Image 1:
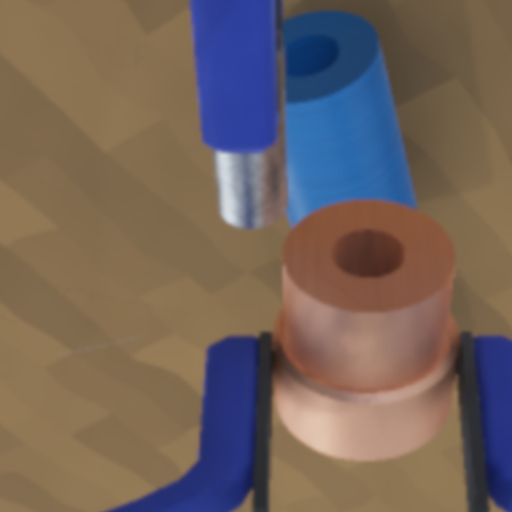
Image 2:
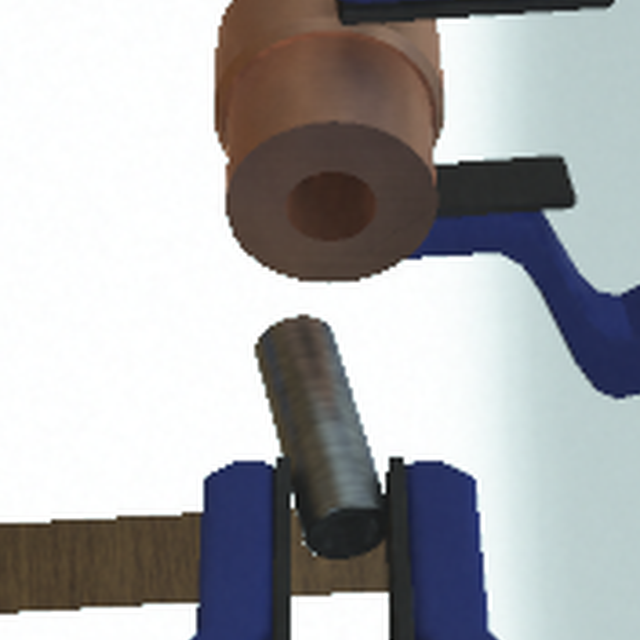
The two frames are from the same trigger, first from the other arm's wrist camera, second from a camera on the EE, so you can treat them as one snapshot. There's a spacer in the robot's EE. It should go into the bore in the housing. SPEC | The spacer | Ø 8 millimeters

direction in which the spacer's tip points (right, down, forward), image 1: [0.00, 0.52, 0.85]
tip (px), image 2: [294, 345]
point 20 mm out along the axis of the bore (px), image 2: [334, 368]
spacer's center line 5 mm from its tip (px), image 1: [250, 170]
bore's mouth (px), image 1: [368, 253]
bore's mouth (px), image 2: [331, 207]
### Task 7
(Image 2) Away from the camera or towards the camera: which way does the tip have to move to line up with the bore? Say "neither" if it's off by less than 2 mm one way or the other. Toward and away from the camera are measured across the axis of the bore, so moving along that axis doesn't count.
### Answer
towards
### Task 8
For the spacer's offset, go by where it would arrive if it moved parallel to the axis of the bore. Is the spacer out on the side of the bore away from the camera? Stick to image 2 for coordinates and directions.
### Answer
Yes
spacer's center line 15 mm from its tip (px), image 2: [328, 463]
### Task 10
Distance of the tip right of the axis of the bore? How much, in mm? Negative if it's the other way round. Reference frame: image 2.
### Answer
-3.6
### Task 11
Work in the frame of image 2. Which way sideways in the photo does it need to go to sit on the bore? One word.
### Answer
right
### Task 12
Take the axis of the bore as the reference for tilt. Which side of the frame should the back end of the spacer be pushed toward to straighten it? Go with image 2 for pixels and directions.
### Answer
Left
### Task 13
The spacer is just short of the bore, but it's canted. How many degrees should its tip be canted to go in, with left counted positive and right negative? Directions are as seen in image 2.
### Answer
-12°
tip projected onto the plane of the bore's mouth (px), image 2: [294, 308]
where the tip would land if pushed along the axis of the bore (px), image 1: [254, 234]
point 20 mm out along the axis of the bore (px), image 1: [373, 102]
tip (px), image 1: [252, 200]
